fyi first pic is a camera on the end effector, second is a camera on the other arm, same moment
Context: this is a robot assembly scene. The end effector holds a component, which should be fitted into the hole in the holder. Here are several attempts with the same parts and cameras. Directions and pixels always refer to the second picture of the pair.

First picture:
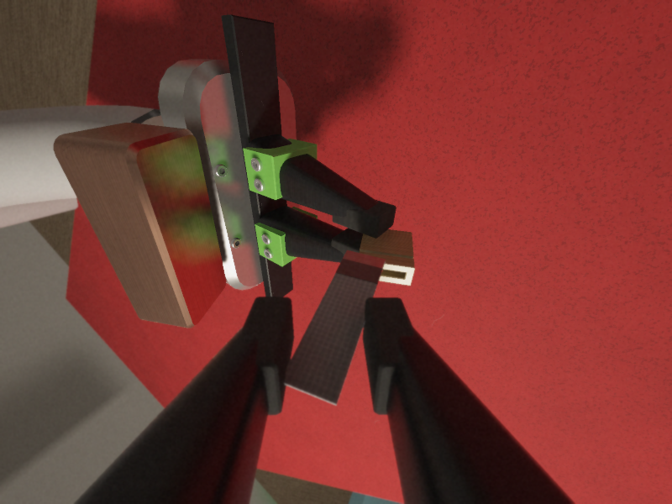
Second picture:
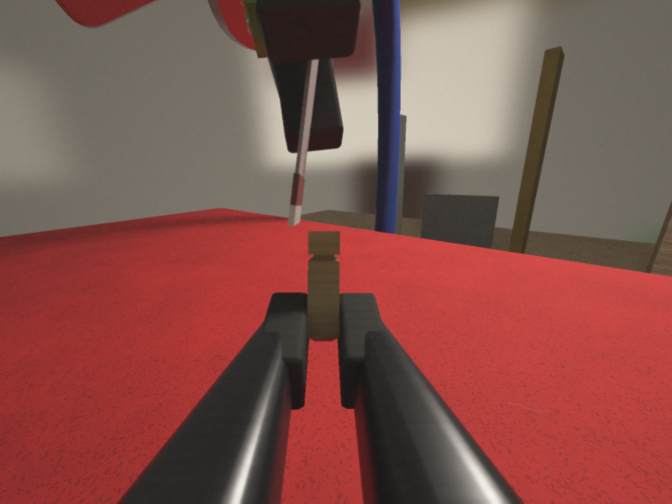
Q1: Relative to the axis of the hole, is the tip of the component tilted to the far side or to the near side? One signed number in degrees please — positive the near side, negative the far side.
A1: -10

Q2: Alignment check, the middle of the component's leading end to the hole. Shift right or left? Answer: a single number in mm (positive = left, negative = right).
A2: -6.8

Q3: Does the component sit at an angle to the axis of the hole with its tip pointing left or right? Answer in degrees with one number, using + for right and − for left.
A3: -7

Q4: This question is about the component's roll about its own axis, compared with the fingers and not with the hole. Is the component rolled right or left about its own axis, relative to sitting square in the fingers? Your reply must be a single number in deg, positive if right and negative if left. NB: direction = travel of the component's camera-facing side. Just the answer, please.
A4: +1

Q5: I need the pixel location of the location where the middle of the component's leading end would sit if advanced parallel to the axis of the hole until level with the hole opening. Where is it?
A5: x=294, y=231

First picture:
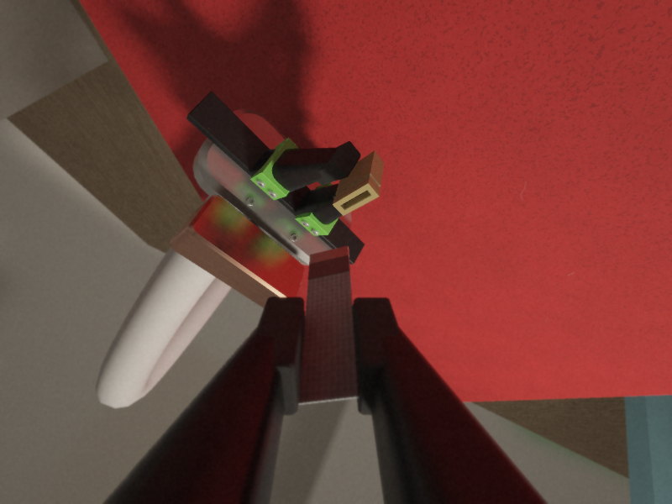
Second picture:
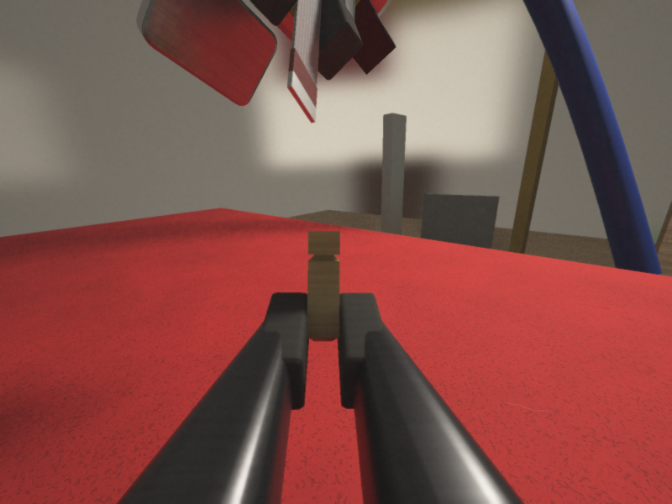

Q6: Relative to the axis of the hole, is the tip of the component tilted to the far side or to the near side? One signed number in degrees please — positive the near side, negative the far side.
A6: +13

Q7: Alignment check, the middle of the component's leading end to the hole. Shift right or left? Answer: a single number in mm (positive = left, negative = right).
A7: -5.4

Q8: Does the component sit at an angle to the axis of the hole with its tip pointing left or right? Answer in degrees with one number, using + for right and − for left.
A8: -3

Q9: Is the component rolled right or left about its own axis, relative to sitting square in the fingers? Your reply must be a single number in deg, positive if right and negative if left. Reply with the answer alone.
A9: +18

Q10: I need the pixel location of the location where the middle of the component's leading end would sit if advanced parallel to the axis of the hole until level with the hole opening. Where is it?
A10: x=301, y=233

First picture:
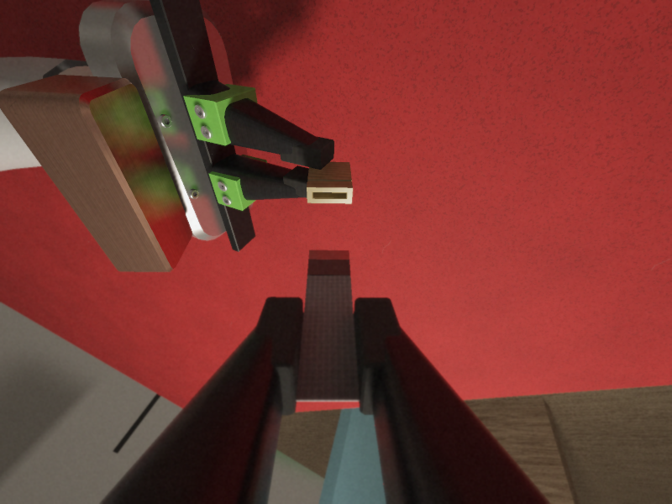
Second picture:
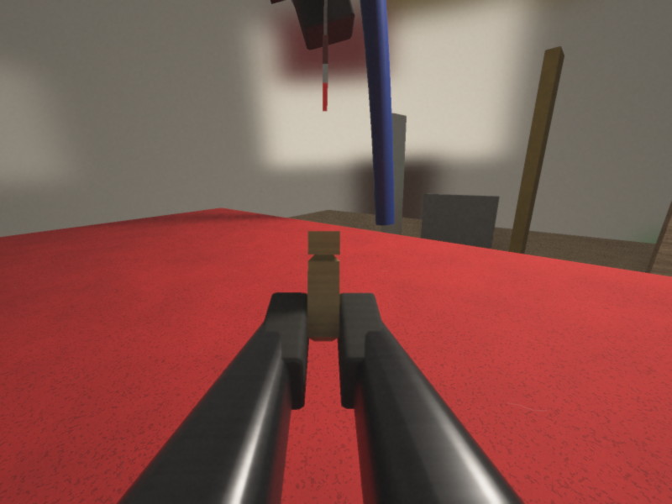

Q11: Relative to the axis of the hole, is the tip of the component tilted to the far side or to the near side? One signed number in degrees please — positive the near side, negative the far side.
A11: 0

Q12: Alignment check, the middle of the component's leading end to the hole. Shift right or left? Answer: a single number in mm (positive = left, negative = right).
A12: 0.0

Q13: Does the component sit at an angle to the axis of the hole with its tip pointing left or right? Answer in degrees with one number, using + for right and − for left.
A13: 0

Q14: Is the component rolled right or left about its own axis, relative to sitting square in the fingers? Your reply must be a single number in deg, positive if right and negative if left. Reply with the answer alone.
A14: 0

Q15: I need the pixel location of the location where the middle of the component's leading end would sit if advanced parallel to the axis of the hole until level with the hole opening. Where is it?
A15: x=324, y=233

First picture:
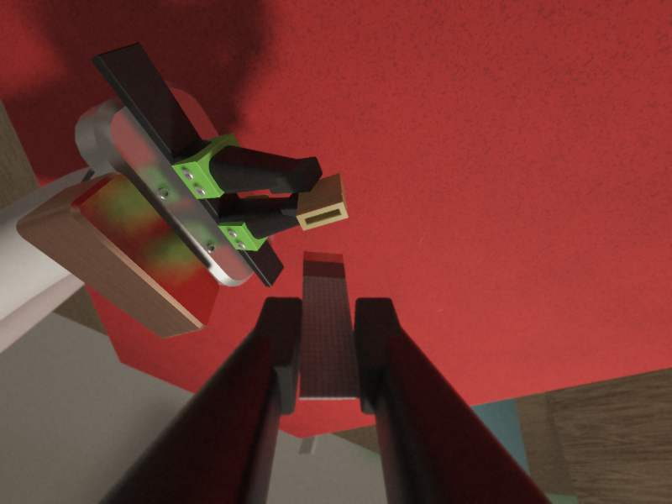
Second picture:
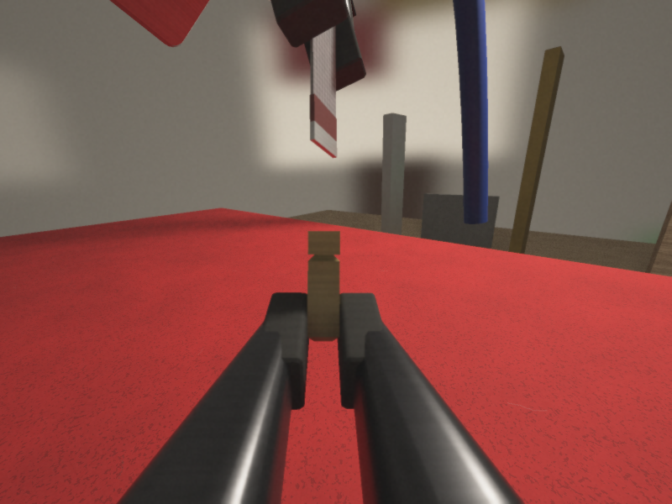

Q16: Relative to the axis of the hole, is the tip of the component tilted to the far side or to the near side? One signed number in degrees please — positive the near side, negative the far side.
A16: +2

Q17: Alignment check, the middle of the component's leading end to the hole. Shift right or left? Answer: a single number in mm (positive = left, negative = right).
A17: 0.0

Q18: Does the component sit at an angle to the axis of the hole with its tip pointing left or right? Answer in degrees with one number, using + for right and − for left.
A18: +1

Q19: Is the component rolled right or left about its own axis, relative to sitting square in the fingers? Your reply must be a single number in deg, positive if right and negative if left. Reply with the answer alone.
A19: -8

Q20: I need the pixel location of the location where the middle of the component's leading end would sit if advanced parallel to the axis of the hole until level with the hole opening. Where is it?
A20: x=323, y=233

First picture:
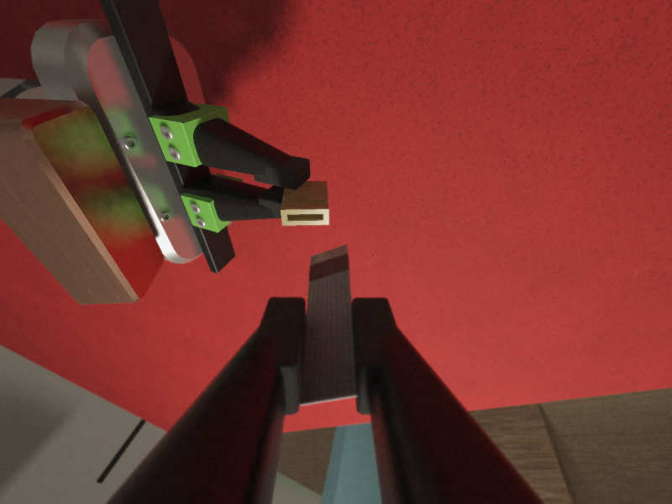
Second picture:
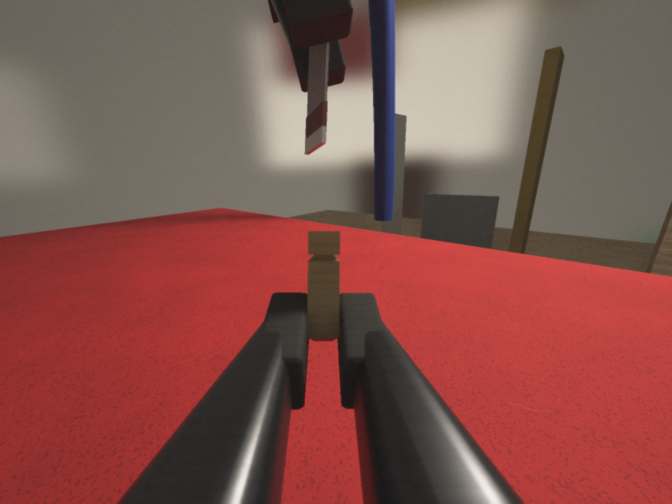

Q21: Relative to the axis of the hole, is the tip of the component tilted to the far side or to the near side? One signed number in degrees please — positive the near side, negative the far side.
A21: -3

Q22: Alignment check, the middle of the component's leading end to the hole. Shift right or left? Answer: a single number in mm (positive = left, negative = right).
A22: -2.6

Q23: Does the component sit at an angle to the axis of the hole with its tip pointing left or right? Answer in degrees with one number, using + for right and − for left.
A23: -2

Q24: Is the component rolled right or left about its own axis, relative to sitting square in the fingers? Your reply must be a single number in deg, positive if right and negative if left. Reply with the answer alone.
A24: +25

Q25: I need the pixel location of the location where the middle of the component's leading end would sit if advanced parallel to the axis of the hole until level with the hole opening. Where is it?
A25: x=314, y=234
